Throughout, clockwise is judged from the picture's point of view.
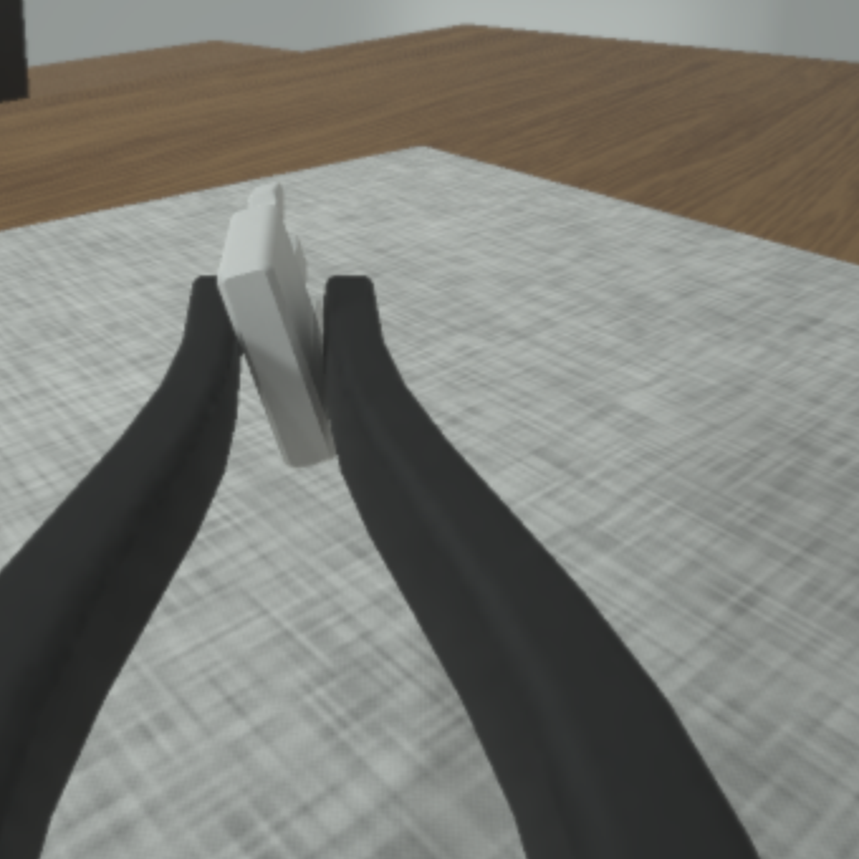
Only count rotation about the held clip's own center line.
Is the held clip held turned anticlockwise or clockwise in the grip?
Anticlockwise
